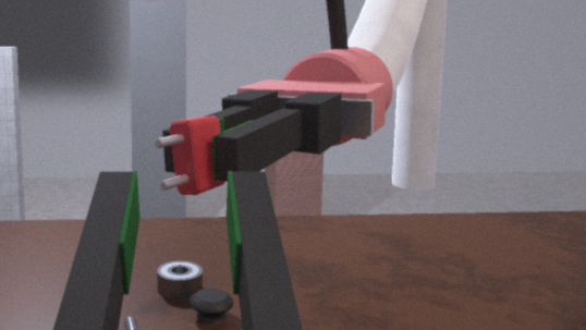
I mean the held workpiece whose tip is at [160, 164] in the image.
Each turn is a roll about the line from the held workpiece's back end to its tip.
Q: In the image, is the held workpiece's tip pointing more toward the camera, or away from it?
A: Toward
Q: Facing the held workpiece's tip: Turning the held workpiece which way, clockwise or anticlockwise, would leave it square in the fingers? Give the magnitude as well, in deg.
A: Clockwise, 8°
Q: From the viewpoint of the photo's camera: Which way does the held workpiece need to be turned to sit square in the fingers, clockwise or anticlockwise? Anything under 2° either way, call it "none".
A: Clockwise
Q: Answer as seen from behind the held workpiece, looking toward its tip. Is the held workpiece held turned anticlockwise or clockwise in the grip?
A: Clockwise
